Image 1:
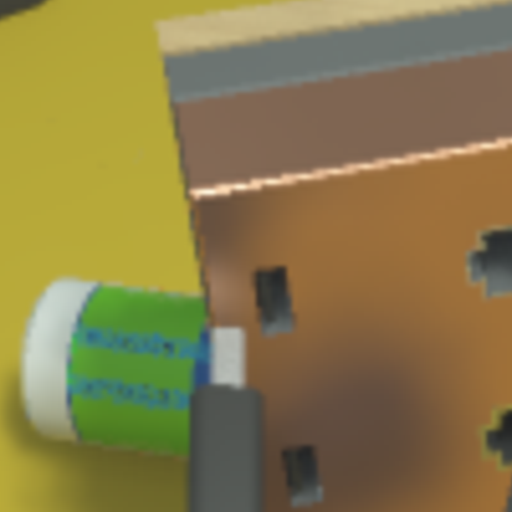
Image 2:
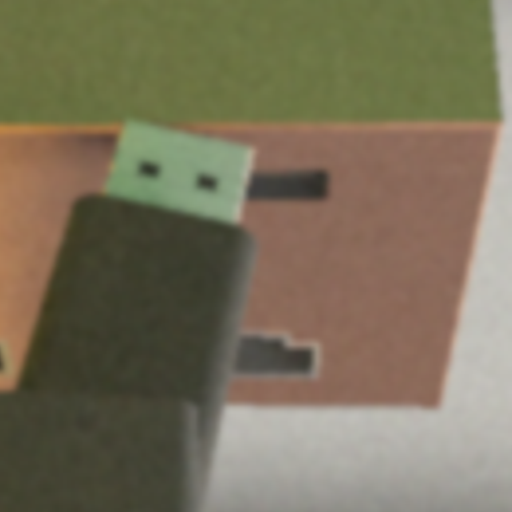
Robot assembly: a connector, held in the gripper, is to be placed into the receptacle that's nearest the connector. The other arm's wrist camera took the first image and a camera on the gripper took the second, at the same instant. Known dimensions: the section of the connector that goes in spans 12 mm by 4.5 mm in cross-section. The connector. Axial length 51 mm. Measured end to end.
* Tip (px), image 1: [227, 353]
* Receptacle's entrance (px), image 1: [274, 301]
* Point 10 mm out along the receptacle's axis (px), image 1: [283, 345]
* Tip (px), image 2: [186, 149]
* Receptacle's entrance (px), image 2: [263, 185]
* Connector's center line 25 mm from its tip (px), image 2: [131, 358]
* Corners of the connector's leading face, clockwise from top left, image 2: [125, 117], [254, 146], [246, 179], [120, 151]
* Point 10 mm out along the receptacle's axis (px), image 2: [263, 273]
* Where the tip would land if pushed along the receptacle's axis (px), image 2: [186, 136]
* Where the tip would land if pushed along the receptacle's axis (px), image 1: [226, 347]
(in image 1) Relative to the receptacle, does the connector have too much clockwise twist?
Yes.
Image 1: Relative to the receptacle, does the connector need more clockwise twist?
No.
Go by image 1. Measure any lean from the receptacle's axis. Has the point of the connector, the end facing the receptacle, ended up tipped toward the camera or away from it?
Toward the camera
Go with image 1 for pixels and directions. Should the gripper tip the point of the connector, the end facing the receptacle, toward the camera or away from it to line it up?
Away from it
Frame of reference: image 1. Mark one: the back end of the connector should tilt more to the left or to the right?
right
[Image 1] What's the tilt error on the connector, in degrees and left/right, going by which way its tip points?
9.5° right
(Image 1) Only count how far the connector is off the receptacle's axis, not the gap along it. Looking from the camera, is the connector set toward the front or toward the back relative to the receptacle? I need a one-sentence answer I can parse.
It is set toward the back.
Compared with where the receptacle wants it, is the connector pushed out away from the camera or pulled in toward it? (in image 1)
Pushed out
